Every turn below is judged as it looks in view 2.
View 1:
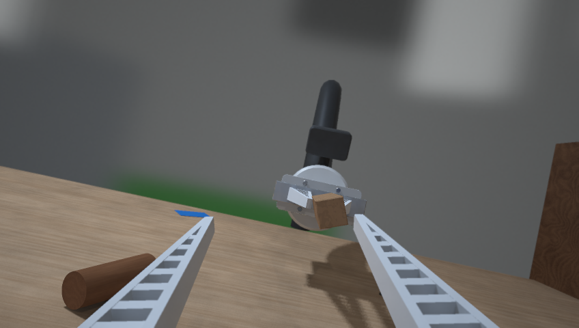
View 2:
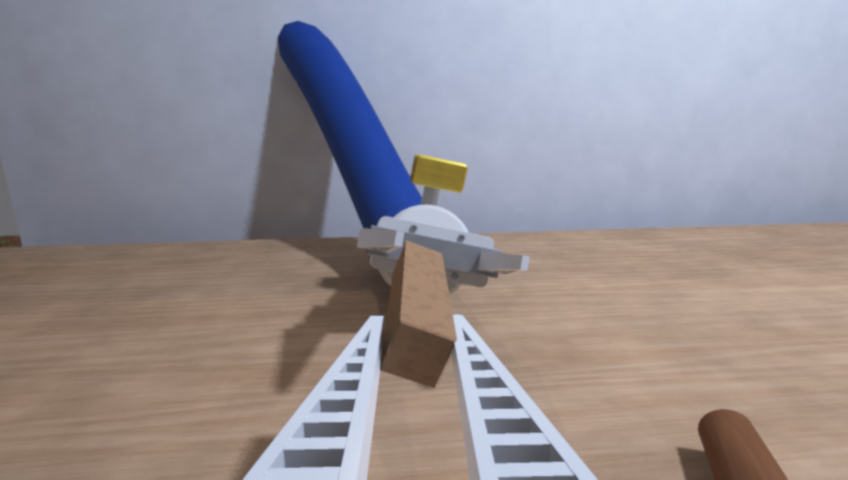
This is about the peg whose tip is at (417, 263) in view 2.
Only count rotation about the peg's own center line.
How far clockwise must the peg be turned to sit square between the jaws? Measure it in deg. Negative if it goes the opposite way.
-22
